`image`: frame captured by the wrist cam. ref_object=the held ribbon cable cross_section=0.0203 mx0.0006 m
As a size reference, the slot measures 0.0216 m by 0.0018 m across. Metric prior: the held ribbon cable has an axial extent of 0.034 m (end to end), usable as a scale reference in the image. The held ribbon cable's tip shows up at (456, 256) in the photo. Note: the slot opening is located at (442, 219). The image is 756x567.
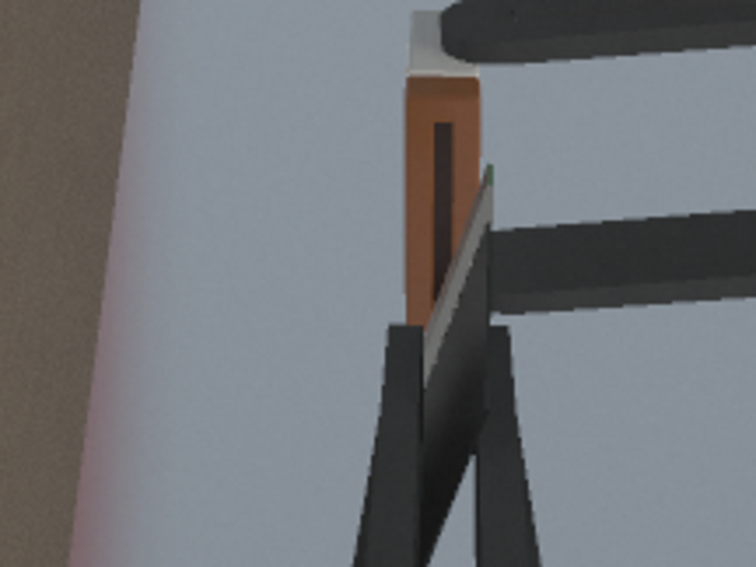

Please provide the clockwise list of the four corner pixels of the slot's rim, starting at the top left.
(433, 124), (451, 124), (450, 310), (432, 310)
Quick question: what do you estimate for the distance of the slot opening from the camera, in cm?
13.9 cm
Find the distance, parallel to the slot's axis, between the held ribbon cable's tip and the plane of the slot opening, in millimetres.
11.6 mm
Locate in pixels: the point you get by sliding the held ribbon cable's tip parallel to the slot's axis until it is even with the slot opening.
(456, 192)
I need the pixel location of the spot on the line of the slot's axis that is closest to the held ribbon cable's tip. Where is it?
(440, 284)
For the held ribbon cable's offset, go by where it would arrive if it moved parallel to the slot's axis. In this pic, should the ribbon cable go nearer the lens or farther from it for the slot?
Farther
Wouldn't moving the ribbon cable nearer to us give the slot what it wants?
No
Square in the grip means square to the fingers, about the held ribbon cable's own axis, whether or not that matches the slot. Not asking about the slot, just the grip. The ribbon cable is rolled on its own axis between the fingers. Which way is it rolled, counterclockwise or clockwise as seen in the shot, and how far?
Clockwise, 17°
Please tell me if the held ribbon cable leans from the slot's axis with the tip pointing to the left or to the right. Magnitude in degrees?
2° right
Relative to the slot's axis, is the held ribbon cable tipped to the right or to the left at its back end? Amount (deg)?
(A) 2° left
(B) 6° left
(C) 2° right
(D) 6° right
A
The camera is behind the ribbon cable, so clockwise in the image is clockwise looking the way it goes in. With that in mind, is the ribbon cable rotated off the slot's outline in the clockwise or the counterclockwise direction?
It's rotated off in the clockwise direction.
